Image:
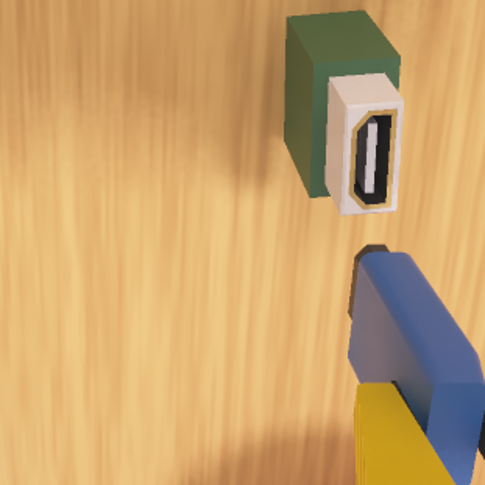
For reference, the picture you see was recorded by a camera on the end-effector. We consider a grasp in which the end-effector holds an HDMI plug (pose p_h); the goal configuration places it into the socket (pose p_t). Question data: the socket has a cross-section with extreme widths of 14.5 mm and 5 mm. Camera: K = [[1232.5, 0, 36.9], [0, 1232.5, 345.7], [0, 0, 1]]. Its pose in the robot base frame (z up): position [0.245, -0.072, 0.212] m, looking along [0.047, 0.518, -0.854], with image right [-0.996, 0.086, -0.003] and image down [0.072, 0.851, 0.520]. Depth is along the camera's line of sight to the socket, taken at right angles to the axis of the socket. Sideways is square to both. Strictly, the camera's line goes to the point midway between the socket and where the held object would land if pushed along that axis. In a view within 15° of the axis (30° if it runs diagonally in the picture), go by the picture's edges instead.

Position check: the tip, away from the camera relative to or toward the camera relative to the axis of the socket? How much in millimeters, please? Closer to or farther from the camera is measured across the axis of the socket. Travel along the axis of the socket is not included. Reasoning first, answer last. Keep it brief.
Tip at (364, 284), socket at (372, 160)
Gap along the axis ≈ 1.9 mm
Pushed straight in, it lands at (362, 278)
Its miss has a component of 100.4 px away from the camera
Scale that way ≈ 5.61 px/mm
Offset = 100.4 / 5.61 = 17.9 mm
=> Away, 17.9 mm

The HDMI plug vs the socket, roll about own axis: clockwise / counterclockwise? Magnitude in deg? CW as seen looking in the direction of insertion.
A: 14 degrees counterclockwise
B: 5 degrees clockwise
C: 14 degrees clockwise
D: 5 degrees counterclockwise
B

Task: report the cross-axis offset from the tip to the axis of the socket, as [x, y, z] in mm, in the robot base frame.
[-0.5, -20.2, 0.0]

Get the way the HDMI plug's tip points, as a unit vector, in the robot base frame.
[0.01, 0.07, -1.00]

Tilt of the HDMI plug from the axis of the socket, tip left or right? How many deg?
Left, 2 degrees

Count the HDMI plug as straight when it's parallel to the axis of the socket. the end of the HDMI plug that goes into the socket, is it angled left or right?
left

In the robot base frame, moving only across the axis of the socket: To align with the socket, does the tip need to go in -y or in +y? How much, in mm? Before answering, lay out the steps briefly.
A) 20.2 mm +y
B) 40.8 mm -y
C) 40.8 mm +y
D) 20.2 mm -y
Move right ≈ 9.5 mm, along [-0.89, -0.45, 0.00]
Move away from the camera ≈ -17.9 mm, along [-0.45, 0.89, 0.00]
y: 9.5 × -0.45 + -17.9 × 0.89 = -20.2 mm
=> D

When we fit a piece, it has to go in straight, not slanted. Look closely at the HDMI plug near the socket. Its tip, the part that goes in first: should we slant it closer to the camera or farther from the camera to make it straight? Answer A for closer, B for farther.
A
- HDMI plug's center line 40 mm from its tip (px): (436, 410)
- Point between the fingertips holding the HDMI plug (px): (424, 393)
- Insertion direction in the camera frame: [0.00, -0.52, 0.85]
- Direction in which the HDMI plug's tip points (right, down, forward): [0.00, -0.45, 0.89]
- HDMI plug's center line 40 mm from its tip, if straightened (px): (433, 429)
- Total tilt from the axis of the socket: 4 degrees
